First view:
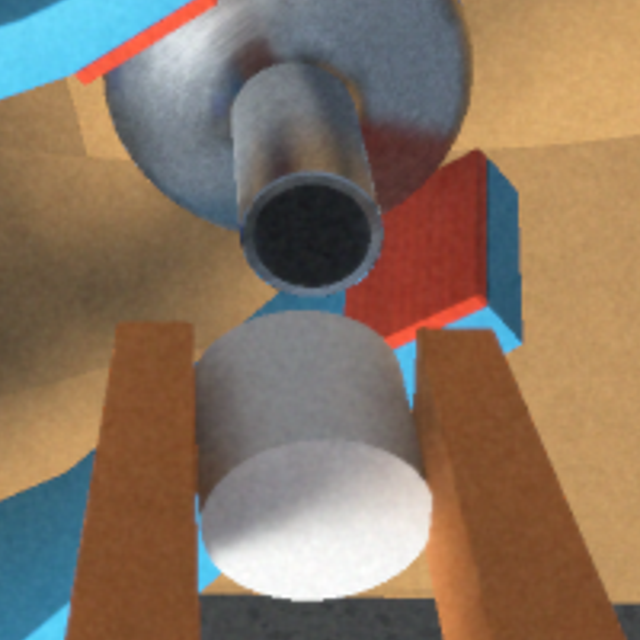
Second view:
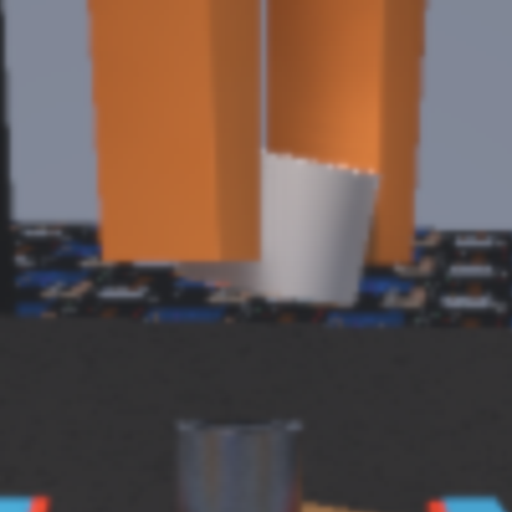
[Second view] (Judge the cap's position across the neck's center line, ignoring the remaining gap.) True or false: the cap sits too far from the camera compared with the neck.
False
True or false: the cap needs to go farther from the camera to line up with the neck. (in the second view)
True
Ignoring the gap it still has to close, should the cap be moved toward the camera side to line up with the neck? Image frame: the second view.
No
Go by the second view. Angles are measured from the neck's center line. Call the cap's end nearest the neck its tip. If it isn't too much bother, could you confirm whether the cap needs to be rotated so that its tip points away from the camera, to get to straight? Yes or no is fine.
No
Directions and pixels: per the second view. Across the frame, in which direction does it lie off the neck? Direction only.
right
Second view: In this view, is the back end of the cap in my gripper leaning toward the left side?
No
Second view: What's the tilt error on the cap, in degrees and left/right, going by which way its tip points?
10.4° left
